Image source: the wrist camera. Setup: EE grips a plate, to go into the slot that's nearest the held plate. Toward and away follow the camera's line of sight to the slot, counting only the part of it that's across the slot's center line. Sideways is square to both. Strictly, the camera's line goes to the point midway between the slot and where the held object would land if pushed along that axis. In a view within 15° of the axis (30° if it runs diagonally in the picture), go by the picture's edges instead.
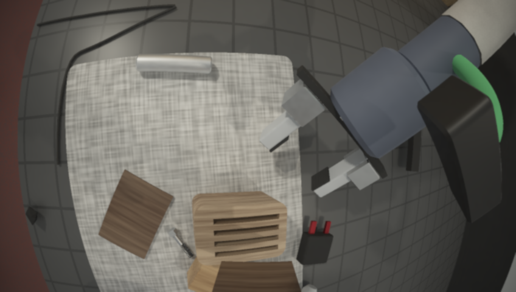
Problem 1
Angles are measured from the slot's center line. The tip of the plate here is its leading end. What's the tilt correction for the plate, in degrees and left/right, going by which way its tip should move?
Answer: 16° left
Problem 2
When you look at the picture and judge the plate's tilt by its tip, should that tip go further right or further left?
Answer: The tip should go further left.
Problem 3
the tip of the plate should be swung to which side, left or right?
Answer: left
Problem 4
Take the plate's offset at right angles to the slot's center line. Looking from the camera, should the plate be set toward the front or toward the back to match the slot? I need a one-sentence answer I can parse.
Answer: It should be set toward the front.
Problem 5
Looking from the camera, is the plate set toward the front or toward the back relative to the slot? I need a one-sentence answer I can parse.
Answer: It is set toward the back.
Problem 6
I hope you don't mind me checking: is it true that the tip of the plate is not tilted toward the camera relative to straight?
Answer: Yes
